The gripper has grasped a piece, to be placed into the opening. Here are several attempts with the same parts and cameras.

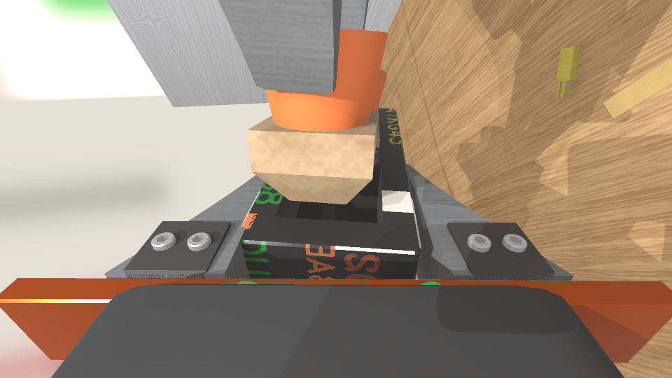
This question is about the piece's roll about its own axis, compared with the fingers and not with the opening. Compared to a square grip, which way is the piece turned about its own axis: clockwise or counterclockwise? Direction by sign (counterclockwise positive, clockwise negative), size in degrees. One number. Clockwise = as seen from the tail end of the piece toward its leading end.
5

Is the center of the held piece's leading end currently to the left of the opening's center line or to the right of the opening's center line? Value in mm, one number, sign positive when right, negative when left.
-3

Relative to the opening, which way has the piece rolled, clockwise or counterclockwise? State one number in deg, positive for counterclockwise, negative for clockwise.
-3

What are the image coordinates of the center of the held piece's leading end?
(323, 190)

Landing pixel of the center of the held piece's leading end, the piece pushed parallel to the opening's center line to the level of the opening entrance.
(323, 196)

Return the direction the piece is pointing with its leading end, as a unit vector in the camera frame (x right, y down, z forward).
[-0.01, 0.90, 0.43]

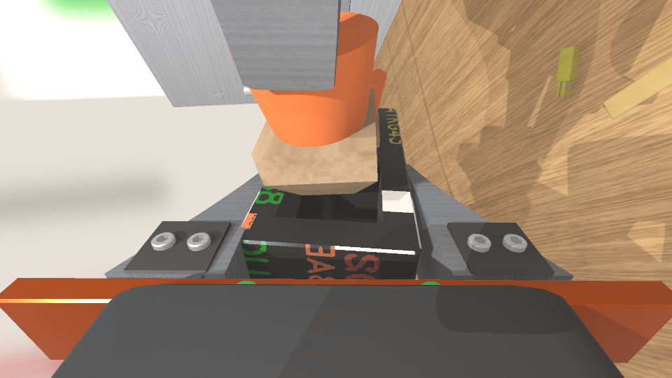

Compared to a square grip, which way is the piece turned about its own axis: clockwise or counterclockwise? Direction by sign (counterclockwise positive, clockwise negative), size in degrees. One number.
0

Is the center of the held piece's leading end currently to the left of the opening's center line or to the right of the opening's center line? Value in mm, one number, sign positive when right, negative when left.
-1

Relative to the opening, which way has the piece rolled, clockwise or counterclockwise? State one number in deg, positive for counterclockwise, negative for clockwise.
1

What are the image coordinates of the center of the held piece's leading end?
(330, 176)

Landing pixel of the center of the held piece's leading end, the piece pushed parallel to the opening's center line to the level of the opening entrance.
(330, 185)

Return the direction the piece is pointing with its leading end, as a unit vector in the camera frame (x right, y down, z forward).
[0.12, 0.72, 0.69]

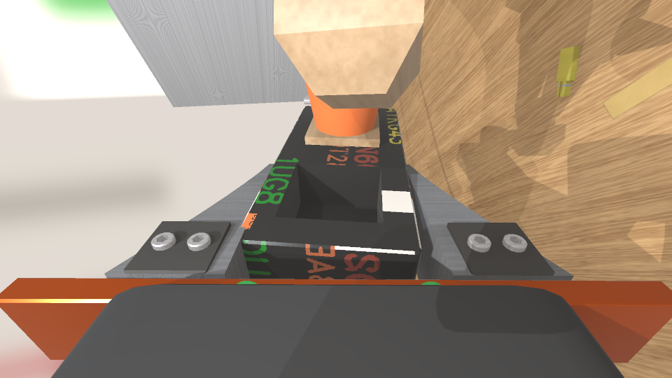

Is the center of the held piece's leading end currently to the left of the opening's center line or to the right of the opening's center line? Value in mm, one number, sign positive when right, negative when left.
6

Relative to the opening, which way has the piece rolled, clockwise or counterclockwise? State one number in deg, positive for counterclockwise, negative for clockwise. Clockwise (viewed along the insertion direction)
-9

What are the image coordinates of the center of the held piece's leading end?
(356, 102)

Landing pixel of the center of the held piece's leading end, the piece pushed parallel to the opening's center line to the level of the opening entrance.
(352, 199)

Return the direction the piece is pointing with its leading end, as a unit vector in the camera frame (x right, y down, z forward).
[-0.03, 1.00, 0.09]

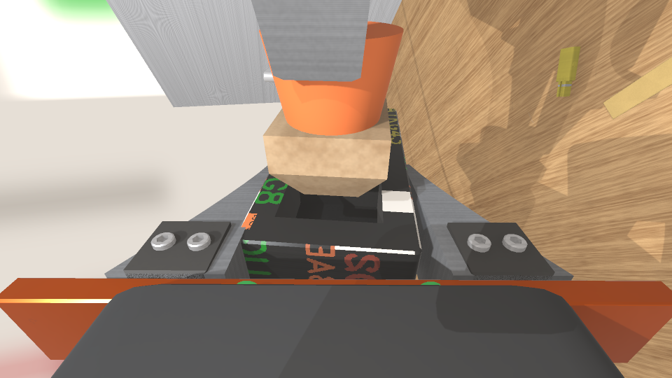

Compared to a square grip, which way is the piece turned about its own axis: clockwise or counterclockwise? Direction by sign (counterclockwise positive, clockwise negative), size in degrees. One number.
0

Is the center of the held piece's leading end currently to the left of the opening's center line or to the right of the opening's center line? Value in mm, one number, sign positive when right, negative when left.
0

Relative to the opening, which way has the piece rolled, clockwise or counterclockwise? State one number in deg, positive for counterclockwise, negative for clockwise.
0

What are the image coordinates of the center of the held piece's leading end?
(333, 180)

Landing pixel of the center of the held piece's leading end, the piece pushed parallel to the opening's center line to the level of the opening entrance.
(333, 188)

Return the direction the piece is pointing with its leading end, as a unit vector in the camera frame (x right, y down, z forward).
[0.00, 0.82, 0.58]

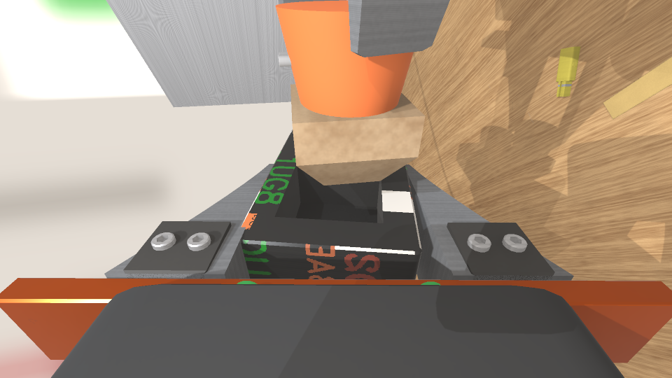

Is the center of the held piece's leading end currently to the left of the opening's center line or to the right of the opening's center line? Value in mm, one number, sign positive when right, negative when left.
4

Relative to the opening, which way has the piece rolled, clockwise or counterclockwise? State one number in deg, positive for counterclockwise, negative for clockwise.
13

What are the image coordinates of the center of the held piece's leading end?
(347, 168)

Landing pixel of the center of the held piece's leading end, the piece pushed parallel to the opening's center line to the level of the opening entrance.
(347, 189)

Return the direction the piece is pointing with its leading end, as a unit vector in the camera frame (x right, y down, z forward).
[0.00, 0.82, 0.58]

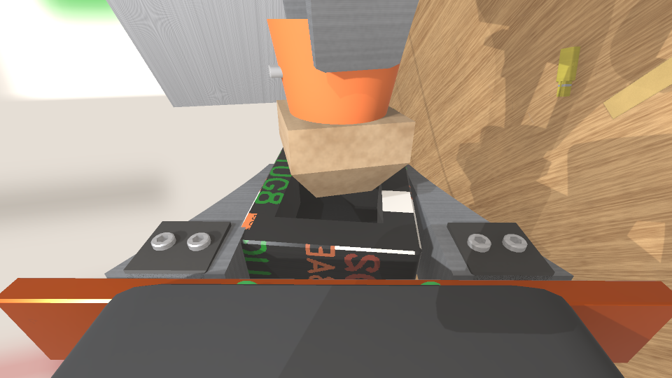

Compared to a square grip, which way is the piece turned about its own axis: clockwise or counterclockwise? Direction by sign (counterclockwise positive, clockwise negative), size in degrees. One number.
0

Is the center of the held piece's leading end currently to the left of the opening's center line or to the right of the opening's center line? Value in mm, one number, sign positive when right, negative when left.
1

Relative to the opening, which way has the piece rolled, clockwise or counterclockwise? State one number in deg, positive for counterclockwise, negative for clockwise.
20

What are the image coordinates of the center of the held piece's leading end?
(337, 181)

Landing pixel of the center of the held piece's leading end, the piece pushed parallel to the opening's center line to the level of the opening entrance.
(337, 194)

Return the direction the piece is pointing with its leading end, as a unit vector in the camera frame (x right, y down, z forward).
[-0.01, 0.87, 0.49]

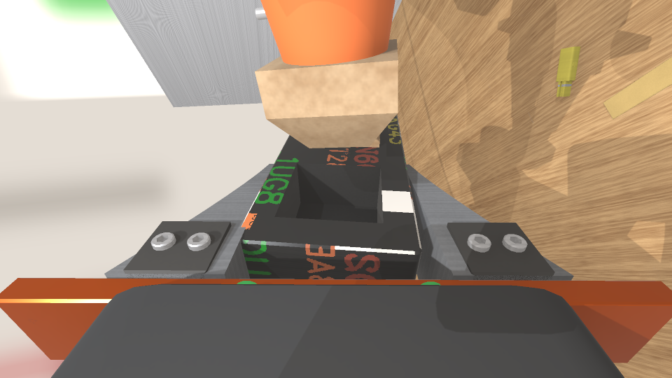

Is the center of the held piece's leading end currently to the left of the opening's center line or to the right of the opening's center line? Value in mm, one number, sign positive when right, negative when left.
3

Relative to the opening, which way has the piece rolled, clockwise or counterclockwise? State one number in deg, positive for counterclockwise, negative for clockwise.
-3

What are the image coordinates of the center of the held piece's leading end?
(343, 135)

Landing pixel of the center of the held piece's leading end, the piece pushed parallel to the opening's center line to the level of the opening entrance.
(342, 188)

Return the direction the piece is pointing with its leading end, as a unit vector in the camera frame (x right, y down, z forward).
[0.10, 0.83, 0.54]

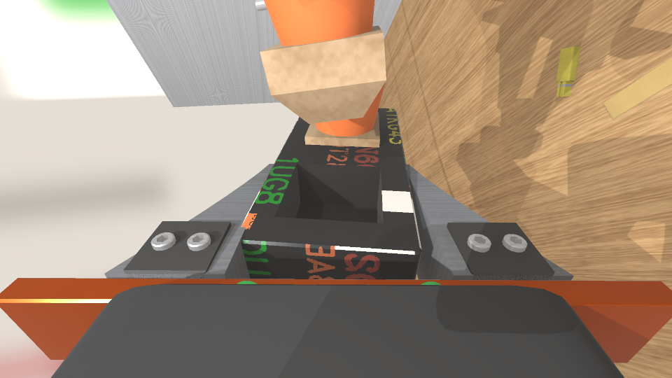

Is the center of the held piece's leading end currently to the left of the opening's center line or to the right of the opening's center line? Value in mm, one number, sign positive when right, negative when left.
1

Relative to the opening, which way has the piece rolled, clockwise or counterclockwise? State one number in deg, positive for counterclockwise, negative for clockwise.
1

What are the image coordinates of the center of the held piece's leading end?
(337, 112)

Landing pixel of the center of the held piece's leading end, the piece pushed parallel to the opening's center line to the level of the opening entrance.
(337, 167)

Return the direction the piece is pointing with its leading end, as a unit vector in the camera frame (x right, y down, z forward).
[0.14, 0.85, 0.51]
